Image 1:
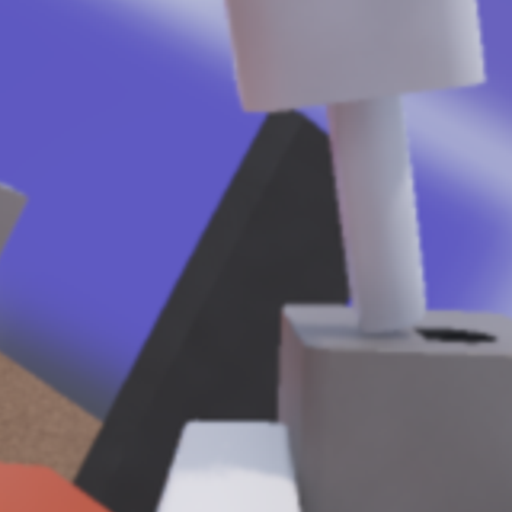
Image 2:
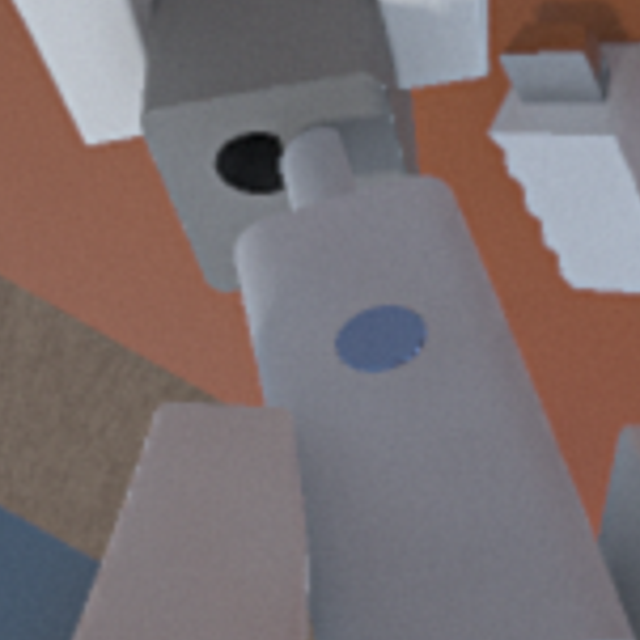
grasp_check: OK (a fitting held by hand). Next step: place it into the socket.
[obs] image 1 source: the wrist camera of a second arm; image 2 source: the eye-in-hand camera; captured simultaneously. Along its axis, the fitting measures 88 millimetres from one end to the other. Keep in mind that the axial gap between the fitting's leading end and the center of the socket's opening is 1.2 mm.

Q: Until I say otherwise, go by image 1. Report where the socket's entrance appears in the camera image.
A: (448,335)
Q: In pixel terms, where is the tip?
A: (382,318)
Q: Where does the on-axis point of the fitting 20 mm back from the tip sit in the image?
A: (349,55)
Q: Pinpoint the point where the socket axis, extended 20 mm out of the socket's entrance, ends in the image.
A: (462,75)
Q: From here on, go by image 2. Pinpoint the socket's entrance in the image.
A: (259,164)
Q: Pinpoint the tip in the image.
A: (321,160)
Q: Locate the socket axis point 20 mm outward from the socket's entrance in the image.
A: (257,353)
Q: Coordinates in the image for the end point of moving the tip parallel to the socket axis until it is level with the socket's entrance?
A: (320,150)
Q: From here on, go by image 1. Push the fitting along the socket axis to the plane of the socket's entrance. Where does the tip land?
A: (381,333)
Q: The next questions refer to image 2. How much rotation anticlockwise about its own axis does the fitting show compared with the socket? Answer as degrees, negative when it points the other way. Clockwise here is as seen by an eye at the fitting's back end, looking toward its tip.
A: 0
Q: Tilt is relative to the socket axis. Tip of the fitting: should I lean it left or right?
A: Right.
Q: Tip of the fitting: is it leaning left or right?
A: Left.
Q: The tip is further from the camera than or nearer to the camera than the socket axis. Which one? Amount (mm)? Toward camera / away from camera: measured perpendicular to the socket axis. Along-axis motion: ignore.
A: Nearer, 1.6 mm
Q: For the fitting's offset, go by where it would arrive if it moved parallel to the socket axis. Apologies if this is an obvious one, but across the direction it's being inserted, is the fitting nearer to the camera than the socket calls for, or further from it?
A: nearer
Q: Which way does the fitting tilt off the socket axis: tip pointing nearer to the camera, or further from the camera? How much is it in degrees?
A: Further, 12°
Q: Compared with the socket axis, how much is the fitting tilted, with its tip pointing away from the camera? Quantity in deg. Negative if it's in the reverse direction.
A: +12
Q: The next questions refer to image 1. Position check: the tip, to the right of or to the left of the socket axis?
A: Left
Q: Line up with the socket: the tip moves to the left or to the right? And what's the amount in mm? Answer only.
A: Right, 5.2 mm
